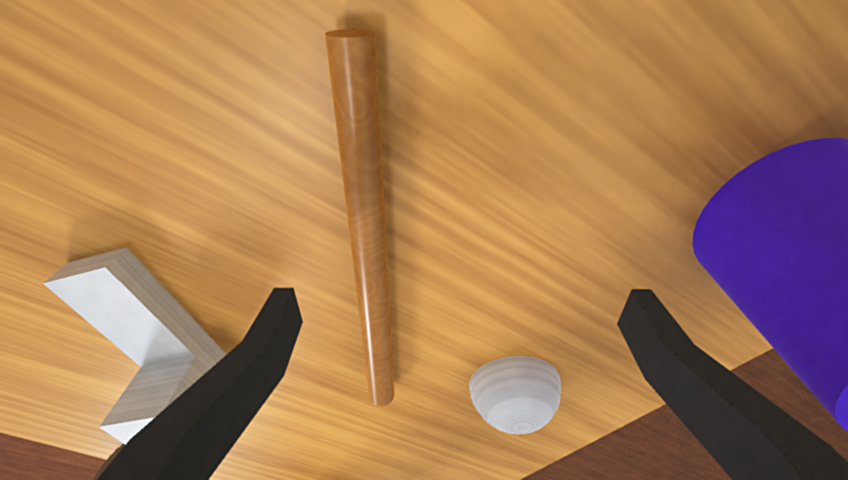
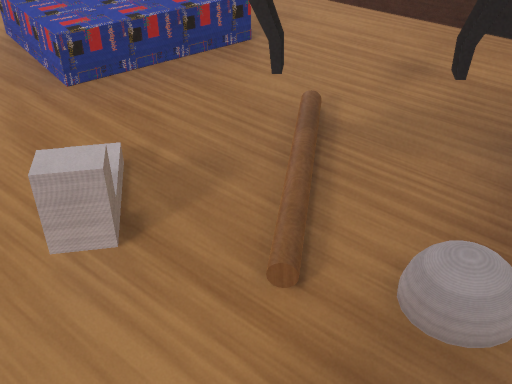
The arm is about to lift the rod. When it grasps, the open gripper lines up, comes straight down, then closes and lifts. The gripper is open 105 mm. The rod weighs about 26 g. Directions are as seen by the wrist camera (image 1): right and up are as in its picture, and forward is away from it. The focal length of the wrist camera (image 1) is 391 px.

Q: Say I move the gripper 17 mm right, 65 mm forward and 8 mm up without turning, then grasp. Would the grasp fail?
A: Yes

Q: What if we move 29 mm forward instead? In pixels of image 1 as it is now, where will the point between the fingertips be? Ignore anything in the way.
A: [453, 294]

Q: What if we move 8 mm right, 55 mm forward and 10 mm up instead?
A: [466, 264]

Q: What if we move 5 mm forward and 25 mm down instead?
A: [458, 377]

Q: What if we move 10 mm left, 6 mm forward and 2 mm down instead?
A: [429, 308]

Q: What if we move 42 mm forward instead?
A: [451, 289]

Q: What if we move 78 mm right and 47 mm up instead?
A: [700, 160]

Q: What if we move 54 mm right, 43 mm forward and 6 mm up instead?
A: [575, 274]
